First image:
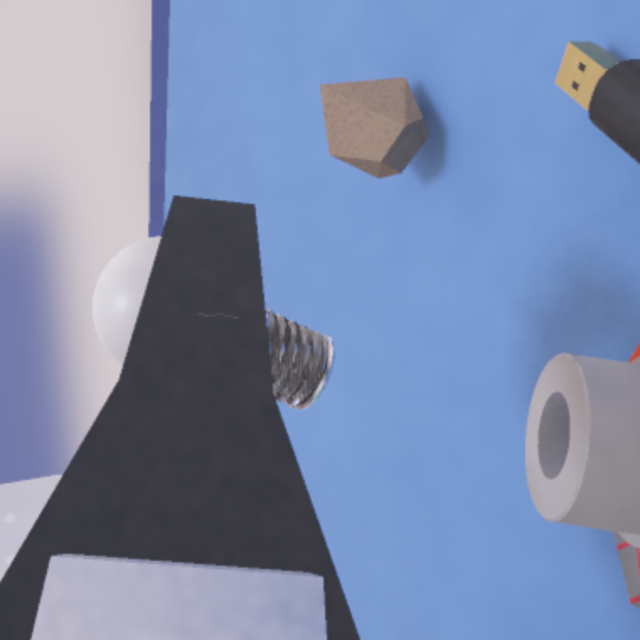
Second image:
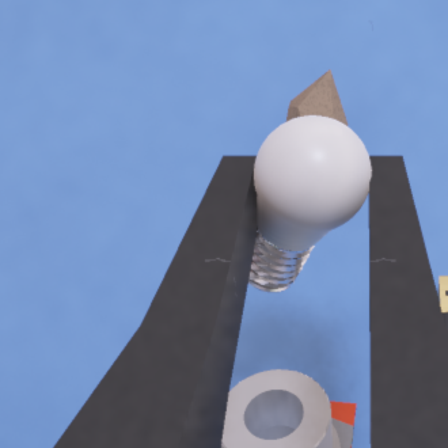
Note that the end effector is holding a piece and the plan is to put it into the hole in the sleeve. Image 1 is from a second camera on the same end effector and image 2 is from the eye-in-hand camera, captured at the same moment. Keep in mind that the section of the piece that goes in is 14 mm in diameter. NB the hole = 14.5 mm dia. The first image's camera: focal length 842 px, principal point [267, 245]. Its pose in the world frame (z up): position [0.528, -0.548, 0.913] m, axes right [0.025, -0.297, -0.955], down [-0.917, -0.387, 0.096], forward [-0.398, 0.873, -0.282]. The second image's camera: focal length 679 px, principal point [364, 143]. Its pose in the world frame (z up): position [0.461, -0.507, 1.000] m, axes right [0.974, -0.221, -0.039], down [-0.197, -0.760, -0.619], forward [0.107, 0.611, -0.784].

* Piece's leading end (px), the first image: [314, 373]
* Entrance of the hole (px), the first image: [553, 435]
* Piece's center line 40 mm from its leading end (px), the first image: [102, 279]
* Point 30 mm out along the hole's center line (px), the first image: [376, 408]
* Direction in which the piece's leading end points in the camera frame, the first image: [0.86, 0.42, 0.30]
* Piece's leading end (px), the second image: [266, 269]
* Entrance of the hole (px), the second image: [273, 413]
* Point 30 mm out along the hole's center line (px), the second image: [264, 324]
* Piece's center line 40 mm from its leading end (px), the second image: [334, 131]
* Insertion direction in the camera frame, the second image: [0.00, 0.86, 0.51]
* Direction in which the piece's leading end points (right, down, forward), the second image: [-0.40, 0.75, 0.53]
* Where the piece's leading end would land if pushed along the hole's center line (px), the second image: [278, 394]
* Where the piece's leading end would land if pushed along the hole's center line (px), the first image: [547, 408]

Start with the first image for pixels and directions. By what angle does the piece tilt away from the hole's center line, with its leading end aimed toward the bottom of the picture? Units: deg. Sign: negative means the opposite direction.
14

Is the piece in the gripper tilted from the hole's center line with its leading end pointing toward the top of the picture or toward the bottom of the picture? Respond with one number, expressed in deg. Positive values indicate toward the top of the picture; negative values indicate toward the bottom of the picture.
-14

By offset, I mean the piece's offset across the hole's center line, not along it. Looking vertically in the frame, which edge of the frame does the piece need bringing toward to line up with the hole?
The bottom edge

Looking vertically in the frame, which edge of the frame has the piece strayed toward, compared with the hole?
The top edge

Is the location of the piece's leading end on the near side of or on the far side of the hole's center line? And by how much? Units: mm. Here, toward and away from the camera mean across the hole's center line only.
Far side, 3.9 mm

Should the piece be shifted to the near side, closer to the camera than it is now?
Yes

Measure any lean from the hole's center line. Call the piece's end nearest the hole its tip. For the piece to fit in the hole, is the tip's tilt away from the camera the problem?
Yes

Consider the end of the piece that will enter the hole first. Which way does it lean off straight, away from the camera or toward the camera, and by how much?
Away from the camera, 20°

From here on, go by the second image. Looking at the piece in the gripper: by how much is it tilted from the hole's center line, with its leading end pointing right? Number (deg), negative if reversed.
-22

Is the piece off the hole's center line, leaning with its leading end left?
Yes
